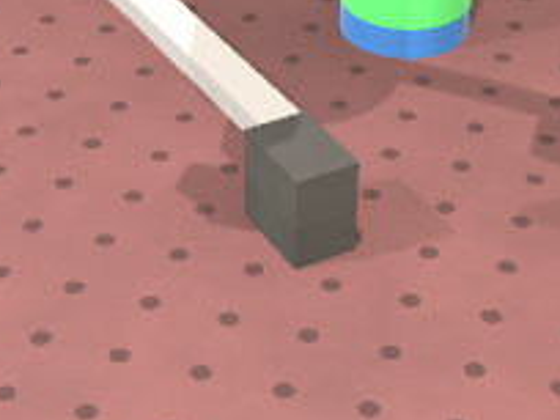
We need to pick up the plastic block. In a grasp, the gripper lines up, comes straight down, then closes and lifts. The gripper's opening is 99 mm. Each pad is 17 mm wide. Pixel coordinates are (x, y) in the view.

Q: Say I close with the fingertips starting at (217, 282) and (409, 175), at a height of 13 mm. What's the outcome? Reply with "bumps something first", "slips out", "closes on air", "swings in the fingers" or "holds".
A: holds
